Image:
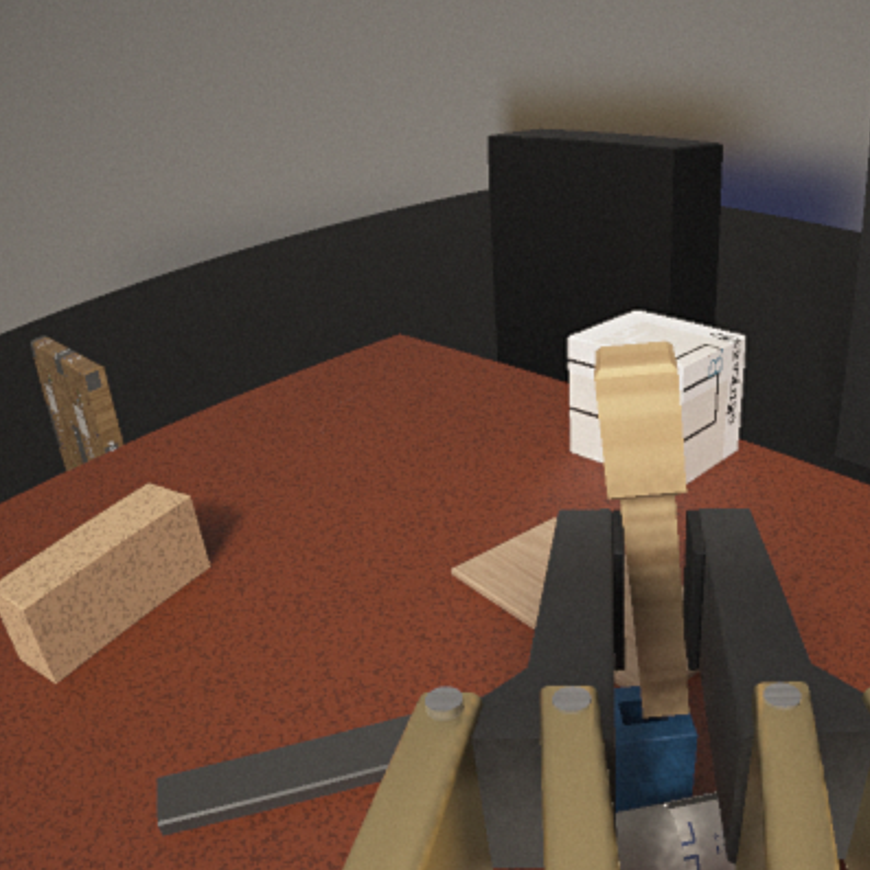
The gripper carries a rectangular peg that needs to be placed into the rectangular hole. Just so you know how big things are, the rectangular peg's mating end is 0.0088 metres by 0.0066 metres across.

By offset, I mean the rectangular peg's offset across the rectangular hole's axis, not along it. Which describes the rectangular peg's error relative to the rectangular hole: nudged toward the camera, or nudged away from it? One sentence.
It's nudged toward the camera.

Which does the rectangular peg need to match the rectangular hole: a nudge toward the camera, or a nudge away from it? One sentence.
It needs a nudge away from the camera.

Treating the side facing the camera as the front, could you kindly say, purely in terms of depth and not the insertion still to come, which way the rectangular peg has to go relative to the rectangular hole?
Toward the back

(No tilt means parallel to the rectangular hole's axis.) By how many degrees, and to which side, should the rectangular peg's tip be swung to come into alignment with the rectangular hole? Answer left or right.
6 degrees, left

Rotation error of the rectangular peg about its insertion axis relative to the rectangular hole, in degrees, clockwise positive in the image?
+9

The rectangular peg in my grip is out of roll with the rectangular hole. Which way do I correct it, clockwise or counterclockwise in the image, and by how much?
Counterclockwise, by 9°.

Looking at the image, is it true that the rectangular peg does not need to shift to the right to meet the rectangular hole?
Yes

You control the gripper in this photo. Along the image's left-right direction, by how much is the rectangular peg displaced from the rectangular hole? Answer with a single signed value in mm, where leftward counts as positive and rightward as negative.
-4.4 mm
